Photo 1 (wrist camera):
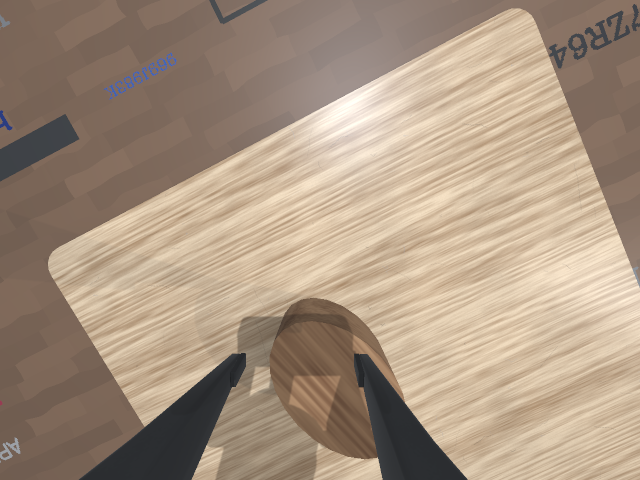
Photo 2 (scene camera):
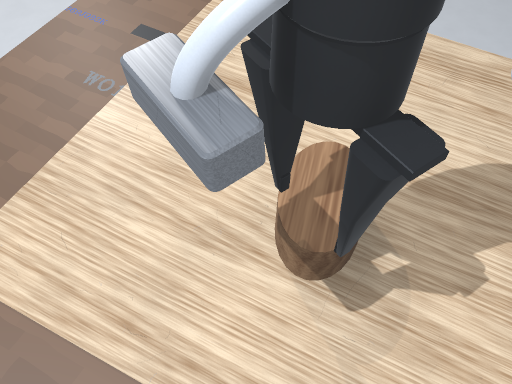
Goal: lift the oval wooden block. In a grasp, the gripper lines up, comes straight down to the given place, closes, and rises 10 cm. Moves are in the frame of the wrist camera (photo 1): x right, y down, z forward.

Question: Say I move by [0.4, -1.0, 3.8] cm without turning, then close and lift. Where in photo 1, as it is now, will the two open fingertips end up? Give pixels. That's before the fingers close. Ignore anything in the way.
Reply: [270, 314] and [351, 314]

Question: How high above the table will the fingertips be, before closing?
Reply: 2.1 cm

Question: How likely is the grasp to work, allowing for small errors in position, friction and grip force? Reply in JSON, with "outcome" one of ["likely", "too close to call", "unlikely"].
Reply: {"outcome": "unlikely"}

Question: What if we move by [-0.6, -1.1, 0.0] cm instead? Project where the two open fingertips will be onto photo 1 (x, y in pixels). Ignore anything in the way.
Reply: [233, 335] and [340, 336]

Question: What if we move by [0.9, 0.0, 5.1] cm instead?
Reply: [282, 322] and [357, 322]

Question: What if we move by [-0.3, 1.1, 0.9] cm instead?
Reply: [246, 372] and [345, 372]
